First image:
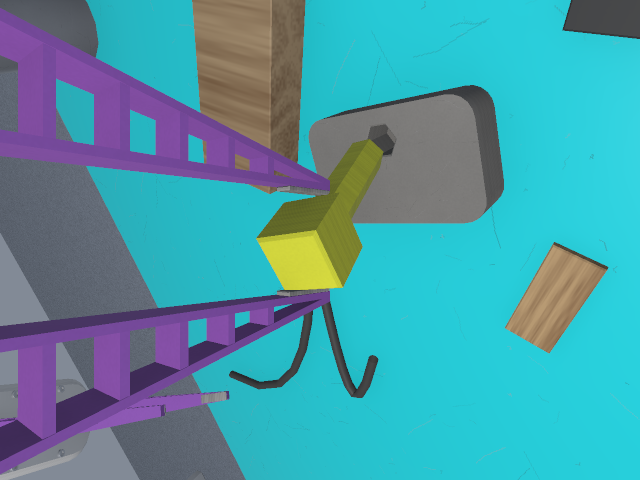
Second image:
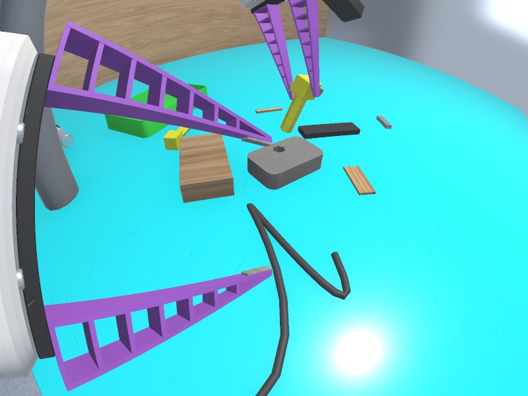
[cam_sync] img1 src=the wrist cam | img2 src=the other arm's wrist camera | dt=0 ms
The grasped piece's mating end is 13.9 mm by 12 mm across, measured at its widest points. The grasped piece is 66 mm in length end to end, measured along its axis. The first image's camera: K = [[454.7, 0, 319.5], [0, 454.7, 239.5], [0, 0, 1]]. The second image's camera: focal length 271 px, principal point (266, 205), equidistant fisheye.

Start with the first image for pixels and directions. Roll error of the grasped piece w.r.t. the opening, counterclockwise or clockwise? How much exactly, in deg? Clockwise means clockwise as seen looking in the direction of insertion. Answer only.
1° counterclockwise
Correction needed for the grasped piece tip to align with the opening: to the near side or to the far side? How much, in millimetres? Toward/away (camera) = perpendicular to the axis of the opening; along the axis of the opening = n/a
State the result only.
7 mm to the far side
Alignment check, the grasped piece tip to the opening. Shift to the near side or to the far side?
Far side
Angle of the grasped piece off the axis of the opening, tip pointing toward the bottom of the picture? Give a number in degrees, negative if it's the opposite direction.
-16
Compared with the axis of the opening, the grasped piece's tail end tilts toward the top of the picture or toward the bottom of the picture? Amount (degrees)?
16° down
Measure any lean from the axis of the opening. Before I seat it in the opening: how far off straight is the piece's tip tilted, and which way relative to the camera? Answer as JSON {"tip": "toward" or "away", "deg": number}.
{"tip": "away", "deg": 9}
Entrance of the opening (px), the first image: (380, 141)
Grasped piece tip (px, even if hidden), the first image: (366, 154)
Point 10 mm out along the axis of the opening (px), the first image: (367, 147)
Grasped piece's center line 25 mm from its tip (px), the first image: (345, 188)
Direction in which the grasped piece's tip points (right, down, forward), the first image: [0.36, -0.59, 0.72]
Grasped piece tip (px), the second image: (285, 130)
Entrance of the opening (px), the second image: (278, 148)
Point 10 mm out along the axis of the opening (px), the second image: (279, 141)
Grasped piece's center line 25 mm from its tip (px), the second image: (294, 111)
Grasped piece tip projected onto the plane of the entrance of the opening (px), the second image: (284, 147)
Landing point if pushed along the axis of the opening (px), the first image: (396, 139)
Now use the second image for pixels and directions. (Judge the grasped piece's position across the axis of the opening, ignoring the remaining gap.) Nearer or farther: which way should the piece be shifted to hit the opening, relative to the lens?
Nearer
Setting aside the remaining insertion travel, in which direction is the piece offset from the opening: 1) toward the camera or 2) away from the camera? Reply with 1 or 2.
2
